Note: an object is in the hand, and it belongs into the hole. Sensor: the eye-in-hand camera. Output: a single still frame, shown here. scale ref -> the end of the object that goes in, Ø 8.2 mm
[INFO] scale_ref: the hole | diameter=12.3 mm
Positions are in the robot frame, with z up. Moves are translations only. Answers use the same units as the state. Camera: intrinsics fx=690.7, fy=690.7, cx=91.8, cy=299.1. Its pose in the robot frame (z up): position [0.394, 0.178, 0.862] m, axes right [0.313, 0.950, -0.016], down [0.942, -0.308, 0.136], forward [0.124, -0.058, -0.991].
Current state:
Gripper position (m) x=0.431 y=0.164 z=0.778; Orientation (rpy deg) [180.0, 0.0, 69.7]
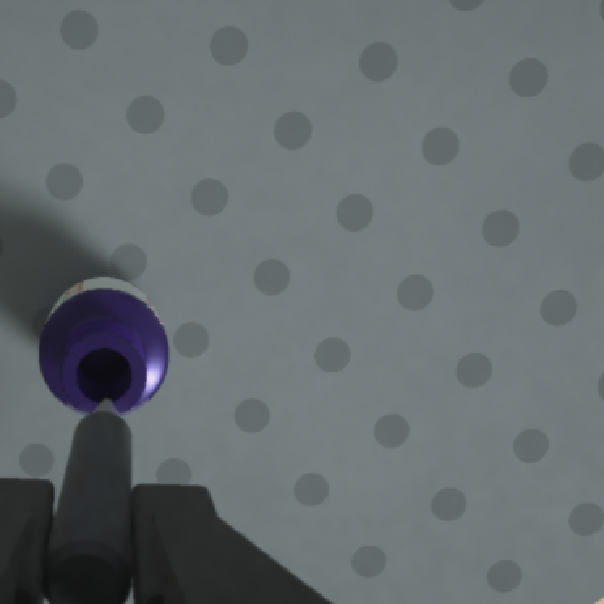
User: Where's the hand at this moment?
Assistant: x=0.431 y=0.164 z=0.778
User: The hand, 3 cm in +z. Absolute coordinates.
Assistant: x=0.431 y=0.164 z=0.808
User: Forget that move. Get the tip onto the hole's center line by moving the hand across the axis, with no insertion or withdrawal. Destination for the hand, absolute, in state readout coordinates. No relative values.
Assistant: x=0.432 y=0.163 z=0.778
